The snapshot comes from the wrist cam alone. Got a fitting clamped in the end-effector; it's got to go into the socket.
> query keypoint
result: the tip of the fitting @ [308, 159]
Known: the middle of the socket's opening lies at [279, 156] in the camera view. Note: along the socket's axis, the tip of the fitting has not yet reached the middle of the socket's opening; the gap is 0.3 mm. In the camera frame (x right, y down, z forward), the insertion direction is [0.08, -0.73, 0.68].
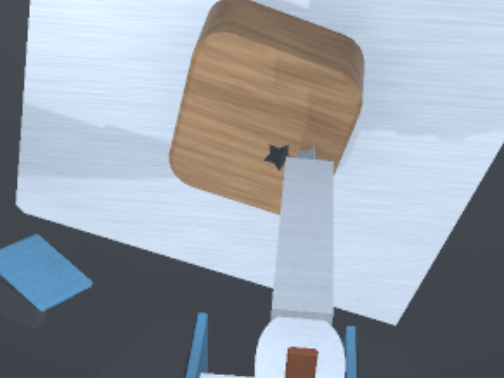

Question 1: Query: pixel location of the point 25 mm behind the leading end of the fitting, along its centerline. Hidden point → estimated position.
[305, 228]
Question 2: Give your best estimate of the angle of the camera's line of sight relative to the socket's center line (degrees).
32
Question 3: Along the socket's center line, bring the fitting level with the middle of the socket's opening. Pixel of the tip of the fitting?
[308, 158]
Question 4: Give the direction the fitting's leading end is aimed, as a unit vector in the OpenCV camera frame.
[0.03, -0.69, 0.73]
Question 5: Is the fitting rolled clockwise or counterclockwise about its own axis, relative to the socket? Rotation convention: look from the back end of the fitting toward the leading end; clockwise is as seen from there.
Counterclockwise
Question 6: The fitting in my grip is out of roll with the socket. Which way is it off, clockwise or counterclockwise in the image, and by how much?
Counterclockwise, by 14°.
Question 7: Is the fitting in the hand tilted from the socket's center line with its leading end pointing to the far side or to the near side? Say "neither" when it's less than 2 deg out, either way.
Far side
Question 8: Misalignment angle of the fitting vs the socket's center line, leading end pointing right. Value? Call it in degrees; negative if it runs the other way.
-2
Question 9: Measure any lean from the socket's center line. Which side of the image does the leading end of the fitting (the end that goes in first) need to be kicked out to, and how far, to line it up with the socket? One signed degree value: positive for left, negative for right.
-2°
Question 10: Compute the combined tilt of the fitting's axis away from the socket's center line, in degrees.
4
